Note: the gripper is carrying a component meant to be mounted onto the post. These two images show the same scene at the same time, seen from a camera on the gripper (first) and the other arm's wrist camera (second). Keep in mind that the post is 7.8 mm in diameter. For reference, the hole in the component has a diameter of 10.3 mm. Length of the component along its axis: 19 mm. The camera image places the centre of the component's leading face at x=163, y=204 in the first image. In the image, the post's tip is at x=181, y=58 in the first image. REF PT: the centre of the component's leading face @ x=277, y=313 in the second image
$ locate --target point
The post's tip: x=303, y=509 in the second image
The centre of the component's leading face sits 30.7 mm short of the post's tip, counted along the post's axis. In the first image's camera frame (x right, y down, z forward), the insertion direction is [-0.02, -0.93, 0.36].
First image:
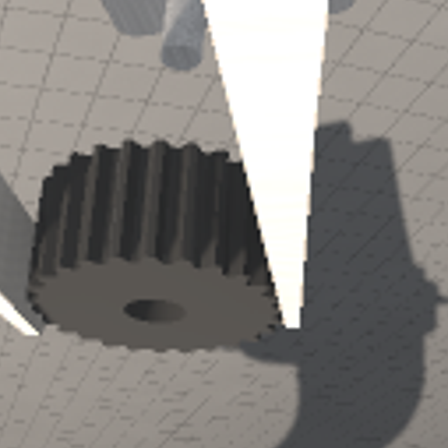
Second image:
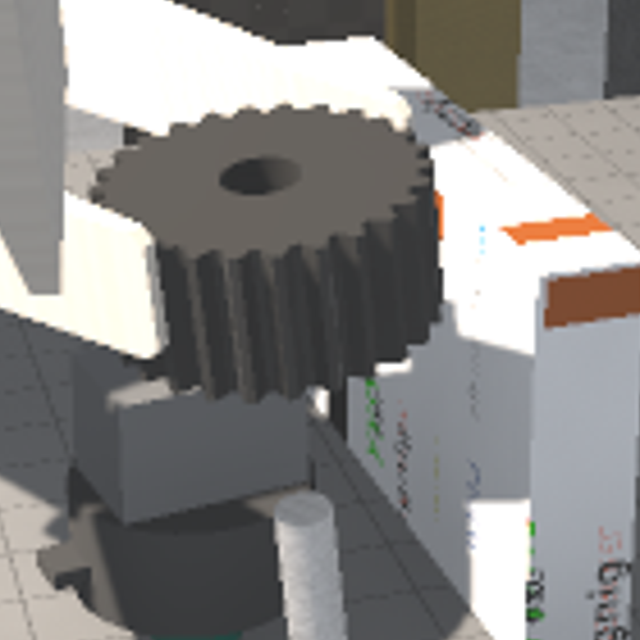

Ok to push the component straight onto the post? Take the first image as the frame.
Yes. It's lined up and straight, so push it straight on.
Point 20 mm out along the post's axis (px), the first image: x=172, y=149
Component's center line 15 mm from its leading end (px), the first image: x=157, y=286
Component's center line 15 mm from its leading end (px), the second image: x=264, y=207
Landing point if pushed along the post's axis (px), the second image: x=300, y=513
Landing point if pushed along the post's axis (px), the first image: x=176, y=59
